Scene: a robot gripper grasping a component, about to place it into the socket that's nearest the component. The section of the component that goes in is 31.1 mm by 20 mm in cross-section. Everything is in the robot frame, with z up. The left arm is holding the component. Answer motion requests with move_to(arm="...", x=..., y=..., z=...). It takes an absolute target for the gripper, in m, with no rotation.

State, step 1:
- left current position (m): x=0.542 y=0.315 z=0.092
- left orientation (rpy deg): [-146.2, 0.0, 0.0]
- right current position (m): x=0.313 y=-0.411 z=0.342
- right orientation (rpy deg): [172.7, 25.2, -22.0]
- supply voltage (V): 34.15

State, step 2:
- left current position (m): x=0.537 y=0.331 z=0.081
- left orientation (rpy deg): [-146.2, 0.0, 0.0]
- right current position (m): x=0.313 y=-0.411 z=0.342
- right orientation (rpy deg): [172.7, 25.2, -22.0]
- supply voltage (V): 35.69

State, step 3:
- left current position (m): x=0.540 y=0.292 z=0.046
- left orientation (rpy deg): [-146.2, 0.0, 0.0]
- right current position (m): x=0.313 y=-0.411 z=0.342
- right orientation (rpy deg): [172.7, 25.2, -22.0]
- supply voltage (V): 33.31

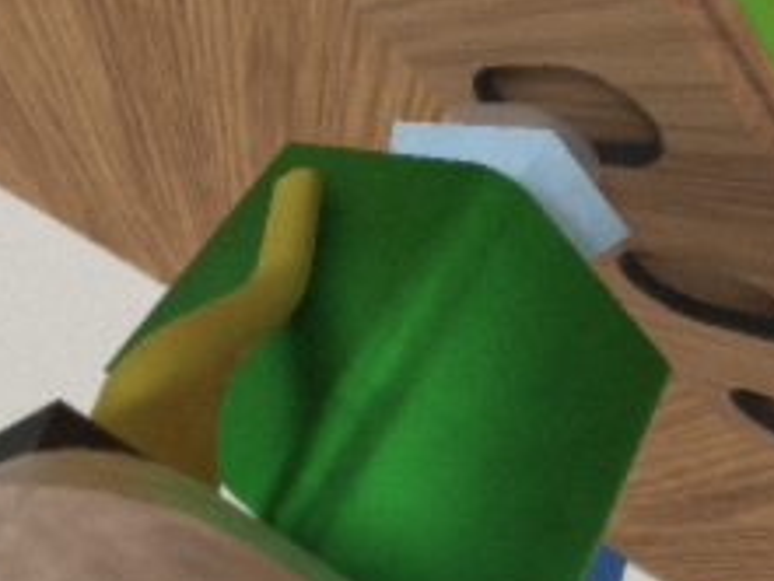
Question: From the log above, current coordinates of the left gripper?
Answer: x=0.540 y=0.292 z=0.046
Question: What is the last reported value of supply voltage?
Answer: 33.31 V
